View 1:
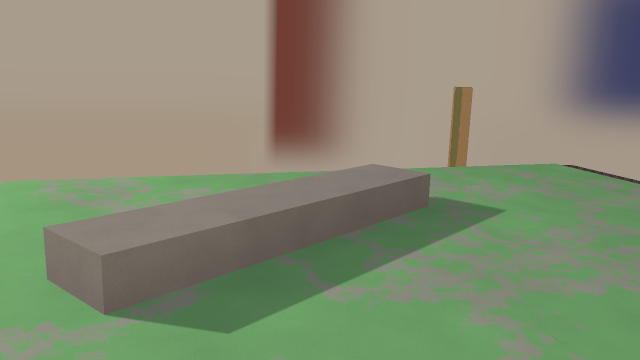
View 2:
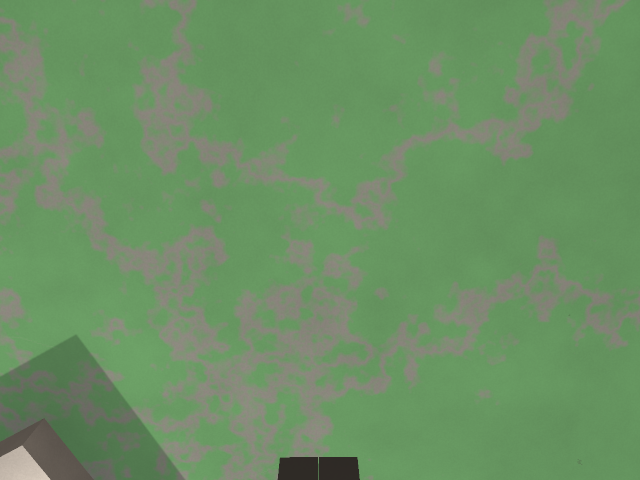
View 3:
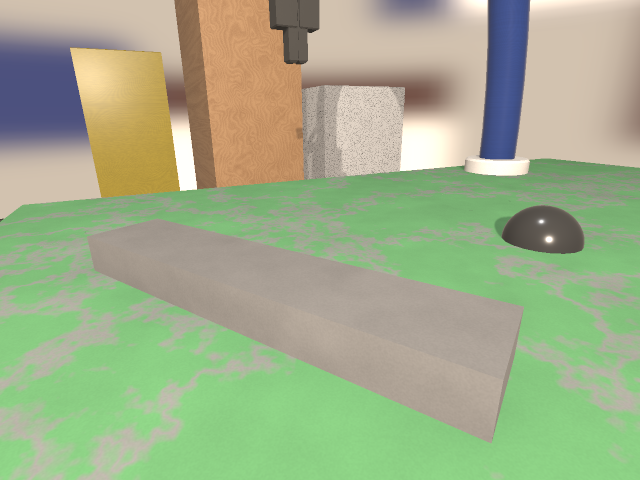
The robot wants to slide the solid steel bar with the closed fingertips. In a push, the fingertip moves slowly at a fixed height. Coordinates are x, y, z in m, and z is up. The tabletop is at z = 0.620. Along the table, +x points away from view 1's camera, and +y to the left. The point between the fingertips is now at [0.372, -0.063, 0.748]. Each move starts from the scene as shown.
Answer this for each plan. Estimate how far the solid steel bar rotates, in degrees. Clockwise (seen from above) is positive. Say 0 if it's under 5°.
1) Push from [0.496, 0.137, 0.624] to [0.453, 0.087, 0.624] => 17
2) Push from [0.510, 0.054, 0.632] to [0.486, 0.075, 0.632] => 0
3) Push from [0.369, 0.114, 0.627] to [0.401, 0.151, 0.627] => 19
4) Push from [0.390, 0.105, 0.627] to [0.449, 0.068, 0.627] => 0
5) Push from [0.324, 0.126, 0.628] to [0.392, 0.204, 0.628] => 33
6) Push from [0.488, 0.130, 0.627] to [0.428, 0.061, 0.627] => 31
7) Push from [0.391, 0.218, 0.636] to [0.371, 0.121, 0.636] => -32
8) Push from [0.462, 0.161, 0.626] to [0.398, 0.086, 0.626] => 36
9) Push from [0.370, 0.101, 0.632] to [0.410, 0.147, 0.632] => 20
